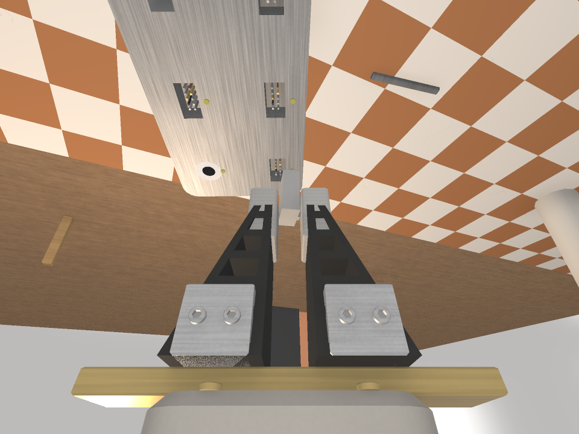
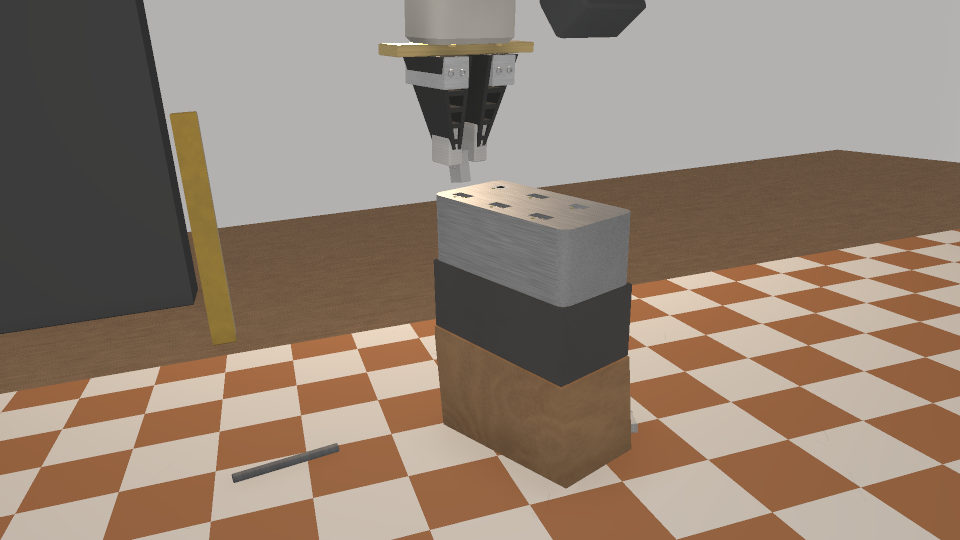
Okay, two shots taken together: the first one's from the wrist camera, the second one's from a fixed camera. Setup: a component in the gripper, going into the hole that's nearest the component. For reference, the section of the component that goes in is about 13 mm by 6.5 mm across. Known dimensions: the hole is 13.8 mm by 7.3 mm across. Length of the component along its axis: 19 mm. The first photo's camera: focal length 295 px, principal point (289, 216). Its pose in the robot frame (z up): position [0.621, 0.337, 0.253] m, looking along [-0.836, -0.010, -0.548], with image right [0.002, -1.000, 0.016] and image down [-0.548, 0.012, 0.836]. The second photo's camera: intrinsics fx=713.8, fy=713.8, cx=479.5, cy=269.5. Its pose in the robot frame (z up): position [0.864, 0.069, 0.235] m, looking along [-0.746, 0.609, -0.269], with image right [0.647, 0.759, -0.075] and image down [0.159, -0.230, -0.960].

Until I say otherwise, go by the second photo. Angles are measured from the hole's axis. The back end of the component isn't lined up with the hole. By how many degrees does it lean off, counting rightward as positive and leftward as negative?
-6°
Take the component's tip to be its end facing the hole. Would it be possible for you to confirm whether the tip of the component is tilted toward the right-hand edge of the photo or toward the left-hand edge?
It is tilted toward the right-hand edge.
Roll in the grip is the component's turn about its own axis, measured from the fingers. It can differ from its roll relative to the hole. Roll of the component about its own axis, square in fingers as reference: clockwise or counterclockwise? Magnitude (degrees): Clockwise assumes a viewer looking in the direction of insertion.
8° clockwise
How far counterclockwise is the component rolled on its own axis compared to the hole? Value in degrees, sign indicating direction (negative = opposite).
-8
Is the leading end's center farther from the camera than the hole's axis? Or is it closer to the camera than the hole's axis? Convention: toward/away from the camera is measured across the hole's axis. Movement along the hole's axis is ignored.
Closer
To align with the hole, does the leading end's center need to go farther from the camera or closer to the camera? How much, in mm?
6.4 mm farther
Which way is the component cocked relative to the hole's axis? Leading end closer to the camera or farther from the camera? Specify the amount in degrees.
10° closer
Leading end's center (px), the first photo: (289, 178)
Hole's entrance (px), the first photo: (278, 170)
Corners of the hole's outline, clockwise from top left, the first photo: (269, 158), (285, 158), (286, 181), (270, 181)
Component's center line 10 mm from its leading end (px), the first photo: (288, 199)
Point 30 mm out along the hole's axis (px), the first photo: (277, 223)
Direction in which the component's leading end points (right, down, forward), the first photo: [0.02, -0.89, 0.46]
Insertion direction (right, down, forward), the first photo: [-0.02, -0.78, 0.62]
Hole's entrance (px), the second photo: (463, 195)
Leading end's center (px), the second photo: (461, 181)
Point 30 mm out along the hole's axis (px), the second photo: (462, 146)
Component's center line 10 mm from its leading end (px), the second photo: (458, 165)
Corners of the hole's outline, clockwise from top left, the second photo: (451, 194), (460, 192), (474, 196), (465, 198)
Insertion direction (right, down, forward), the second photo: [0.02, 0.94, 0.34]
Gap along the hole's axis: 9.8 mm
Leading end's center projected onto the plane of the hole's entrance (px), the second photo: (461, 197)
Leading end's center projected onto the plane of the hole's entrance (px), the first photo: (288, 163)
